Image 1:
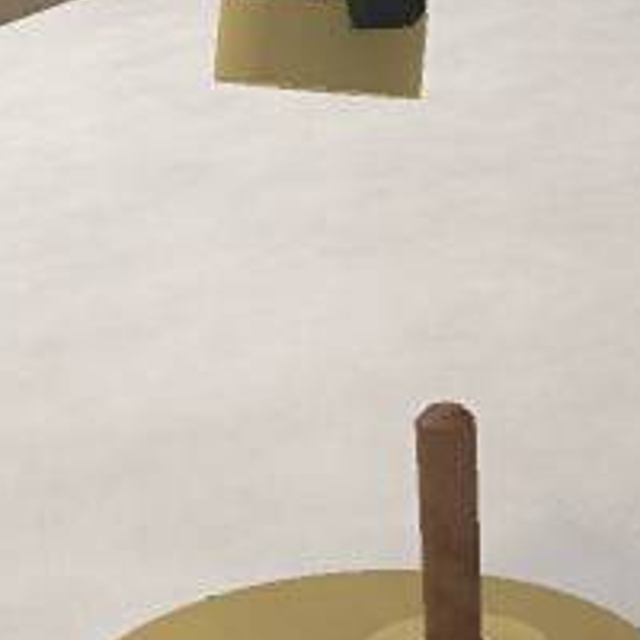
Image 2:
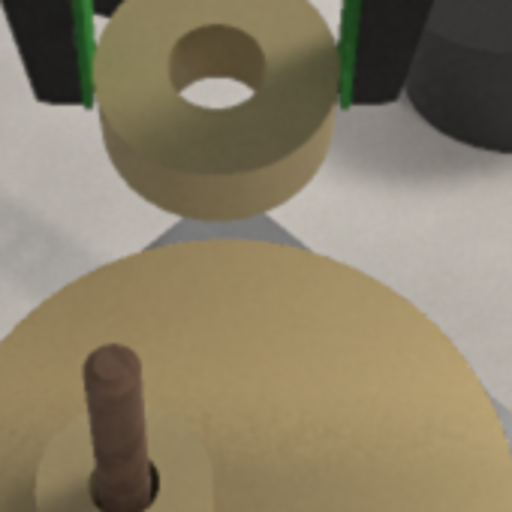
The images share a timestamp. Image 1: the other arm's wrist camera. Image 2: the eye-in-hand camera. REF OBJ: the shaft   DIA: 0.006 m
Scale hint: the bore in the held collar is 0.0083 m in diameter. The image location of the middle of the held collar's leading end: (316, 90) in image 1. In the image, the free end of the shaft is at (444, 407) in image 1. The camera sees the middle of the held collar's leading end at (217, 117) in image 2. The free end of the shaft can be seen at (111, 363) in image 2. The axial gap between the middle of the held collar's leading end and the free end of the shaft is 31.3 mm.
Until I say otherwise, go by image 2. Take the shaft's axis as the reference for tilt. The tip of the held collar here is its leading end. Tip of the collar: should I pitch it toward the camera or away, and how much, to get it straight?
Toward, 10°
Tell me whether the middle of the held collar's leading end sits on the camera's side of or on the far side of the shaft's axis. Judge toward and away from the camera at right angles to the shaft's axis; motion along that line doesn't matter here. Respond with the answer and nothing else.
far side
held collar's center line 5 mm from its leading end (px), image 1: (321, 40)
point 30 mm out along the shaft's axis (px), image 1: (429, 100)
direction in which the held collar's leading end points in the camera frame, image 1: [-0.09, 0.98, 0.17]
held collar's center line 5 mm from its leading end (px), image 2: (217, 87)
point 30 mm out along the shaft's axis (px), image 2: (91, 184)
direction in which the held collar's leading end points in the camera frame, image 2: [0.01, 0.57, 0.82]
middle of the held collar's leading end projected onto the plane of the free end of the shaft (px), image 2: (217, 308)
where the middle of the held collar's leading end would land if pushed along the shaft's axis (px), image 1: (336, 395)
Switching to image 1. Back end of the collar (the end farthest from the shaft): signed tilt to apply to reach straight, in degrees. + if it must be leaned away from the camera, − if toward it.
-4°
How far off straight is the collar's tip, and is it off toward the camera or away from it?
4°, toward the camera
